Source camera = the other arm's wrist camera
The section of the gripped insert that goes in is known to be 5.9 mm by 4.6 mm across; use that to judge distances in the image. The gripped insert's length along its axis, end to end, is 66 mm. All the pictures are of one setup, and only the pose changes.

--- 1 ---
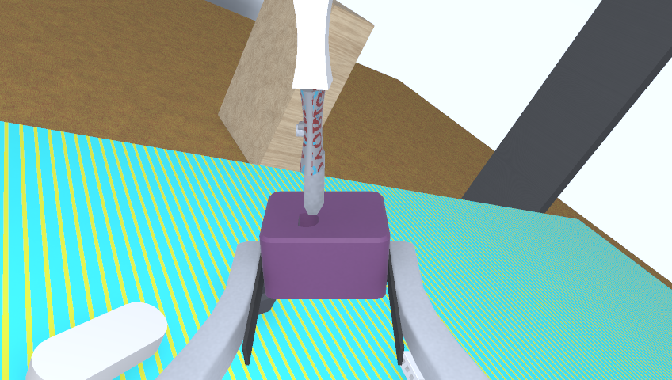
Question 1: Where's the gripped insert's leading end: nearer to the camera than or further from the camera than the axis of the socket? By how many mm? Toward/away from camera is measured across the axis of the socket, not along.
0 mm
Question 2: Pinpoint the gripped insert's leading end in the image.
(312, 212)
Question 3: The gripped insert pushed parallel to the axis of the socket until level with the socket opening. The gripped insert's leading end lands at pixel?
(312, 220)
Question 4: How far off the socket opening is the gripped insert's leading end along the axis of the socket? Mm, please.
2 mm

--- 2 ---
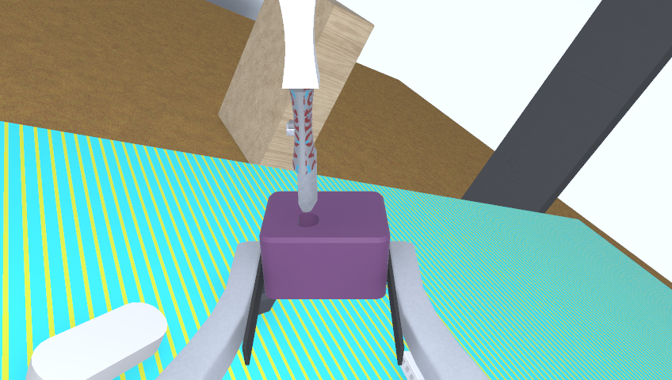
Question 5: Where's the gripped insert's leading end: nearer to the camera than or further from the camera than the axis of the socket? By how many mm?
0 mm
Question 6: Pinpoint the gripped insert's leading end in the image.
(306, 209)
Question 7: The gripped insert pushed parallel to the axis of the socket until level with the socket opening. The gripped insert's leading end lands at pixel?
(306, 219)
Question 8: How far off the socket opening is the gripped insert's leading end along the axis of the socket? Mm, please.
3 mm

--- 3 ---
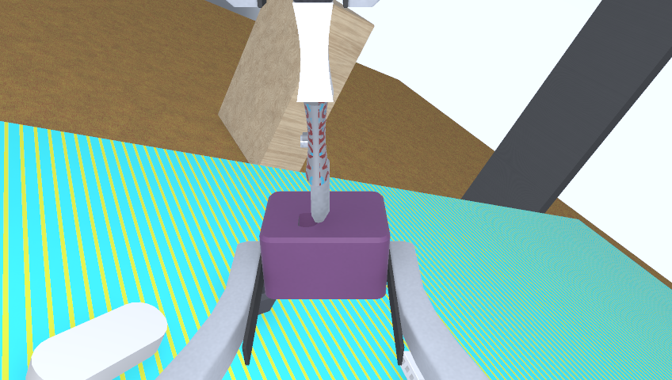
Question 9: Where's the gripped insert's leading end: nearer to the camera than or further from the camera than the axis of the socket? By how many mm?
0 mm
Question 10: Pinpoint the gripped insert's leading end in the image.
(318, 219)
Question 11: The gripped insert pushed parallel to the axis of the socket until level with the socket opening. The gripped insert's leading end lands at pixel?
(318, 220)
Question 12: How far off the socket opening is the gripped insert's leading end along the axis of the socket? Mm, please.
0 mm

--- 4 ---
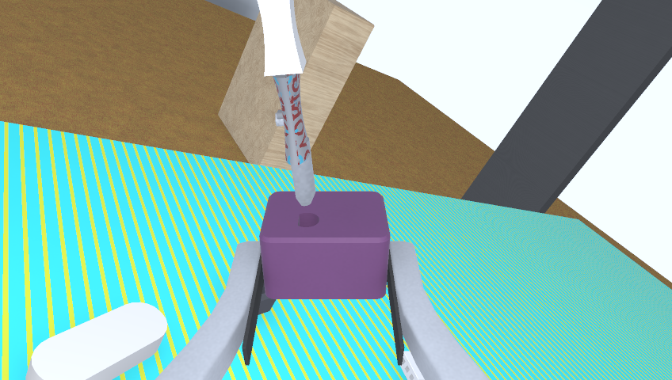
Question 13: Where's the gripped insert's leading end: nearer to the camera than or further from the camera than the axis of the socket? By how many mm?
3 mm nearer
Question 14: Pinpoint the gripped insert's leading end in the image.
(305, 202)
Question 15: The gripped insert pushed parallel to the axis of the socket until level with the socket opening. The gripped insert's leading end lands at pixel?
(306, 225)
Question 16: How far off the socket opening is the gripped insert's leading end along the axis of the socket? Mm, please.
7 mm

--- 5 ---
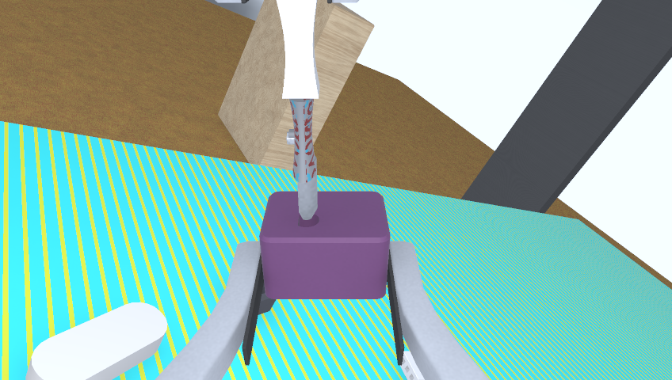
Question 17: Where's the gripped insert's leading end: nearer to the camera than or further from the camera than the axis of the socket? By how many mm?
0 mm
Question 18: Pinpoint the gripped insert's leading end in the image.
(306, 216)
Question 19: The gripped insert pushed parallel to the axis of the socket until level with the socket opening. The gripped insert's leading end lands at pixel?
(306, 219)
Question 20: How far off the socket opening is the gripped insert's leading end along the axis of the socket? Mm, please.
1 mm

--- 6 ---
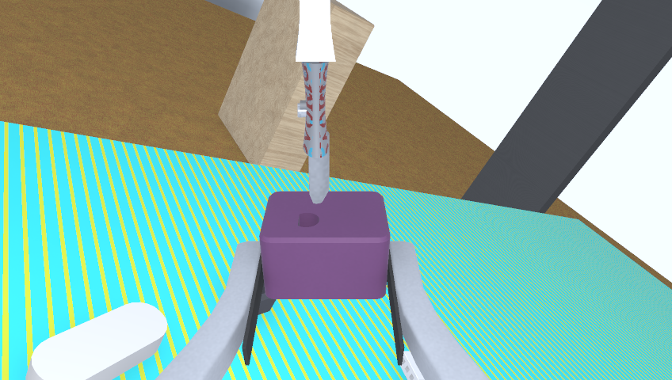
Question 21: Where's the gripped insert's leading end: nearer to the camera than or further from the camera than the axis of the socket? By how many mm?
6 mm nearer
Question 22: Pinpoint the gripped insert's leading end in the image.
(316, 200)
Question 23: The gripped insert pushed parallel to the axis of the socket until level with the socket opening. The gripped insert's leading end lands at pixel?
(317, 233)
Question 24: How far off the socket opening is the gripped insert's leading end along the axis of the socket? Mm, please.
10 mm

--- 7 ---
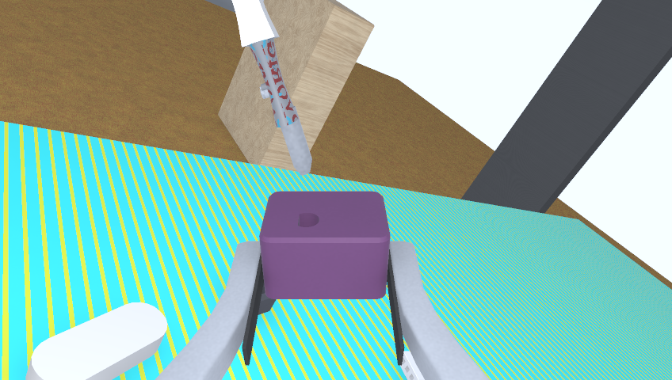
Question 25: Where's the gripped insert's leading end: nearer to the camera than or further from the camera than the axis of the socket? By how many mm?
4 mm further
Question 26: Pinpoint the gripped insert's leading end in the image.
(304, 173)
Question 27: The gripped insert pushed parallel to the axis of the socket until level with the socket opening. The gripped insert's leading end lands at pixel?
(306, 211)
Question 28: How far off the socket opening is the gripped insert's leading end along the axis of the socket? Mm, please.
12 mm

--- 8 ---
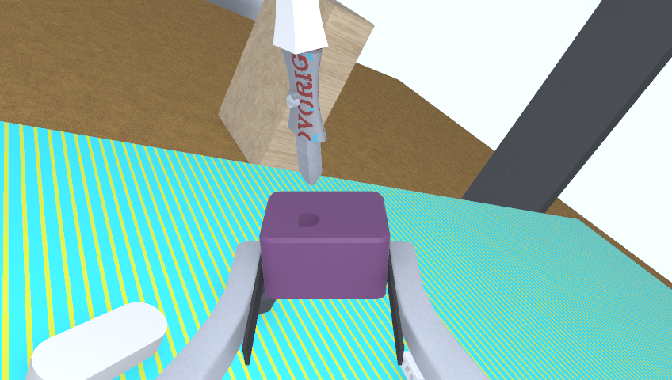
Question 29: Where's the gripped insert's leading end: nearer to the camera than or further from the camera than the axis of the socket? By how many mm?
1 mm nearer
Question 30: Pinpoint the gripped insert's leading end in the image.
(310, 182)
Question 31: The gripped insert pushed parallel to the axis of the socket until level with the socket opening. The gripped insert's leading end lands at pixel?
(311, 221)
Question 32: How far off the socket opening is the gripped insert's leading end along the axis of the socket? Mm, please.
12 mm
